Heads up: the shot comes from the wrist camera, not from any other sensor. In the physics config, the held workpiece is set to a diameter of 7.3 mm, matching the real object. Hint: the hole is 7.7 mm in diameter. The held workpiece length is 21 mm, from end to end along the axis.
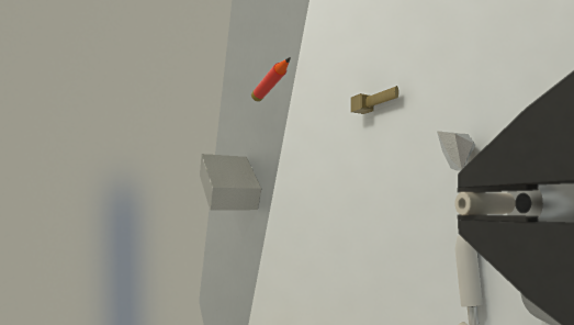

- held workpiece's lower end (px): [507, 203]
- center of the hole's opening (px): [523, 203]
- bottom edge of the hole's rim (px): [523, 213]
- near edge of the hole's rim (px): [531, 203]
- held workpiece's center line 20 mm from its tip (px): [465, 203]
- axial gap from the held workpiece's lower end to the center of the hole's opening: 0.9 cm
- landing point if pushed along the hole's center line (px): [523, 203]
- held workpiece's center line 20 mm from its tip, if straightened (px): [465, 203]
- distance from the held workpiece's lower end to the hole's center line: 0.0 cm
